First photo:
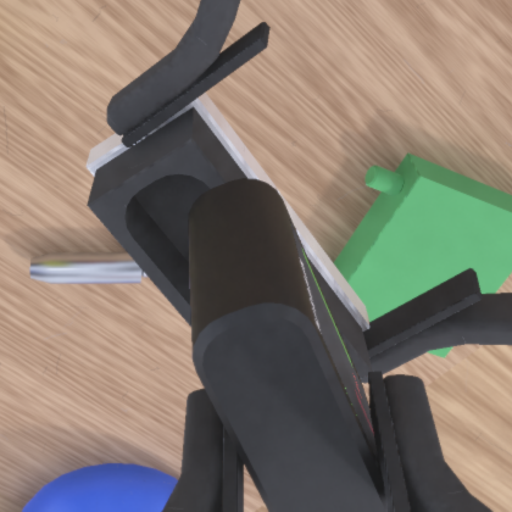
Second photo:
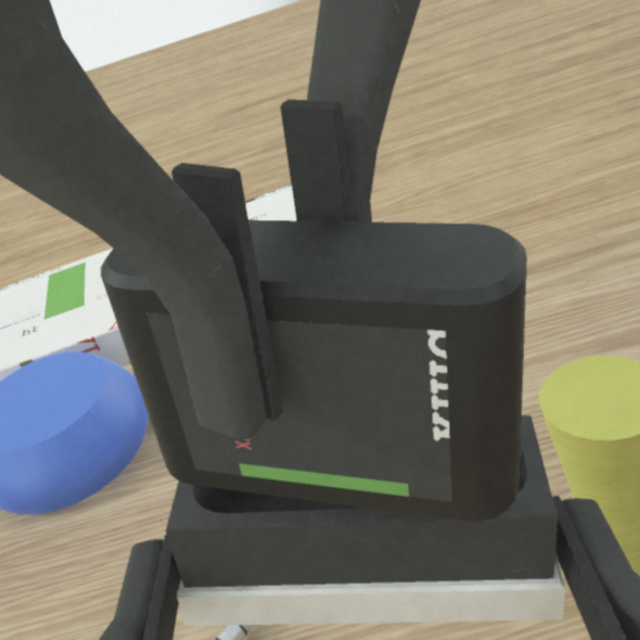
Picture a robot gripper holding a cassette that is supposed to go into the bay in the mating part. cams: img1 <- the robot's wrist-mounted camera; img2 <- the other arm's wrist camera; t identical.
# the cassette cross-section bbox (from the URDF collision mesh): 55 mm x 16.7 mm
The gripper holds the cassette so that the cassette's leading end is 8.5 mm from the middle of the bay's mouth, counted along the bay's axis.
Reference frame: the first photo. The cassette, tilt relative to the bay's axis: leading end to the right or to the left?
left
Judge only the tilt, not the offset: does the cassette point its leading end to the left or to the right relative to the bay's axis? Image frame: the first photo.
left
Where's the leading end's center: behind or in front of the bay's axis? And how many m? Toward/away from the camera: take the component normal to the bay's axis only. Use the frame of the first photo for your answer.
0.0018 m in front
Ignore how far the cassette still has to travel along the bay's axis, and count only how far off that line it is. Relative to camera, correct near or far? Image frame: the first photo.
Far
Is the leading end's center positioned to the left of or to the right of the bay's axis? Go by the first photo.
right
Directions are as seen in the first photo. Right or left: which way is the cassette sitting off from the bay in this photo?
right
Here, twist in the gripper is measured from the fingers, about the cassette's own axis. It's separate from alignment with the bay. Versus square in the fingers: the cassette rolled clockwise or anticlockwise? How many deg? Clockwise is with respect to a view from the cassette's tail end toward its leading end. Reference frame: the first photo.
16 deg anticlockwise
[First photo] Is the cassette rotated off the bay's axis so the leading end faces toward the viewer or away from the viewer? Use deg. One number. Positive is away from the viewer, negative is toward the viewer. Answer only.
1
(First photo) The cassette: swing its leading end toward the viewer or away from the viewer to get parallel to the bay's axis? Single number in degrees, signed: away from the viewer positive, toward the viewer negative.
-1
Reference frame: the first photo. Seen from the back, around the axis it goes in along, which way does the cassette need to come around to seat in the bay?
Counterclockwise
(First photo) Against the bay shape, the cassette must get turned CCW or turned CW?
CCW
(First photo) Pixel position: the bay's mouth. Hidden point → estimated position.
(236, 293)
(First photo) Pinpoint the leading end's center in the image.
(279, 309)
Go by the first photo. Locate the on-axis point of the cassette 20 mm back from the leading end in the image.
(293, 380)
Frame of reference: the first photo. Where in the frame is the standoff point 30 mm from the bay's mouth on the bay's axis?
(241, 401)
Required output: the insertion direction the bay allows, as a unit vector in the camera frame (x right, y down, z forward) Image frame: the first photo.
[0.00, -0.42, 0.91]
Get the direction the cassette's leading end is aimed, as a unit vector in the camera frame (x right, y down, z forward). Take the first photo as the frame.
[-0.04, -0.39, 0.92]
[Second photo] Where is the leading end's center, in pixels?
(334, 465)
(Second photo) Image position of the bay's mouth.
(354, 469)
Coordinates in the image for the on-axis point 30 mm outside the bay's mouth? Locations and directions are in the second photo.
(335, 323)
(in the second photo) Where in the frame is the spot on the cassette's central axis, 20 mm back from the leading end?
(318, 367)
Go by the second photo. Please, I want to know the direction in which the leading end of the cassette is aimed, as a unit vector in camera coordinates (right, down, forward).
[0.15, 0.80, 0.59]
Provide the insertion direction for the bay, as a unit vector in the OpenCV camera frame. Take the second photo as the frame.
[0.14, 0.82, 0.55]
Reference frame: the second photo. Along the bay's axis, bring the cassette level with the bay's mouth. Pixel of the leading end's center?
(340, 503)
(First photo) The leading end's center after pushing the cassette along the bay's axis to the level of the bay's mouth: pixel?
(276, 282)
